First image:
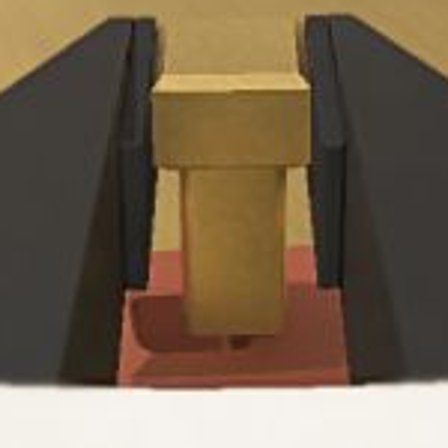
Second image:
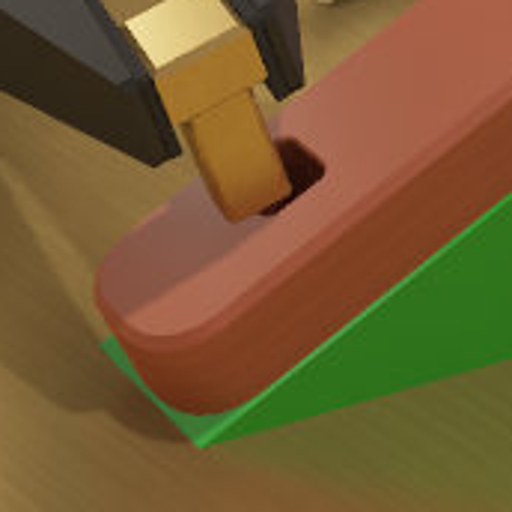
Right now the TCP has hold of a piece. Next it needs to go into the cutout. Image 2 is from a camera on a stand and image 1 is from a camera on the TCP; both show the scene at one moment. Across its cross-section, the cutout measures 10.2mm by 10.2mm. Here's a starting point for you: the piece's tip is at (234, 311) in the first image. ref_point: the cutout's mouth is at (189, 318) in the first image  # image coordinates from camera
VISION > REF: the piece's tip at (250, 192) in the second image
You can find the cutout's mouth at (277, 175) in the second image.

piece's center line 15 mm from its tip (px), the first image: (232, 176)
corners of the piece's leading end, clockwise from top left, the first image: (191, 287), (276, 286), (279, 335), (189, 336)
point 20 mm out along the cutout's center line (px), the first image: (202, 131)
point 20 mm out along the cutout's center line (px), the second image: (221, 67)
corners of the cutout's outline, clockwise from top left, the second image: (226, 181), (286, 133), (328, 169), (267, 218)
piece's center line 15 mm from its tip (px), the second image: (214, 105)
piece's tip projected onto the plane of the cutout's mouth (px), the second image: (252, 196)
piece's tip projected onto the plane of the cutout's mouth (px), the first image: (234, 316)

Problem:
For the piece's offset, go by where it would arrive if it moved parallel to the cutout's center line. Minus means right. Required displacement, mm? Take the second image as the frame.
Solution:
-4.1 mm

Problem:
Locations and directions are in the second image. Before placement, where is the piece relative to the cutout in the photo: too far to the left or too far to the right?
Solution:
It's too far to the left.

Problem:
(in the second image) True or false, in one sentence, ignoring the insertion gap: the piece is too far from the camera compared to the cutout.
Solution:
False, it is not too far from the camera.

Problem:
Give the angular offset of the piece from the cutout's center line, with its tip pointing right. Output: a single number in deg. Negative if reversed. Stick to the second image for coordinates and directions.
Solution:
-4

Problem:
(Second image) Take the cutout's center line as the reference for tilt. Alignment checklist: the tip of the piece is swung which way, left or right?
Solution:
left

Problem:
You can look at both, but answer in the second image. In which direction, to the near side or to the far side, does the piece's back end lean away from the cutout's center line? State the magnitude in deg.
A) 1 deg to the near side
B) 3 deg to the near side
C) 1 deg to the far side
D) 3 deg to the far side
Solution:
D

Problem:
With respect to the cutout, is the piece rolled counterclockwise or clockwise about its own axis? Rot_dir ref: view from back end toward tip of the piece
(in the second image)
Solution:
clockwise

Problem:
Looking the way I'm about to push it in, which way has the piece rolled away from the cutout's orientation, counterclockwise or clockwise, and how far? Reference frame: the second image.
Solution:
Clockwise, 10°.
